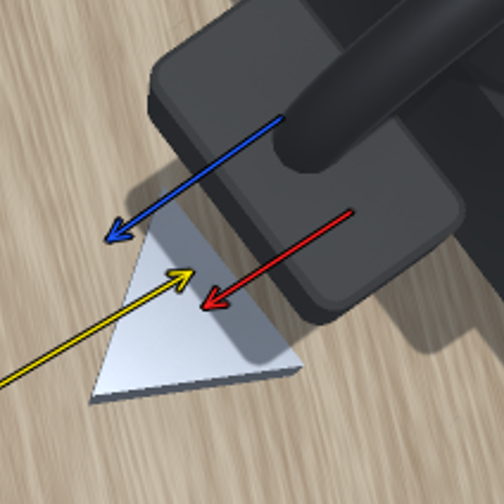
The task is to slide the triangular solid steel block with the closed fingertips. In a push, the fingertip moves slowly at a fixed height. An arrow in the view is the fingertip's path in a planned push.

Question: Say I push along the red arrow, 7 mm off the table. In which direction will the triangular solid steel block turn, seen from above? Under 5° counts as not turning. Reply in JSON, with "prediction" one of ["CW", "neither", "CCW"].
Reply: {"prediction": "neither"}
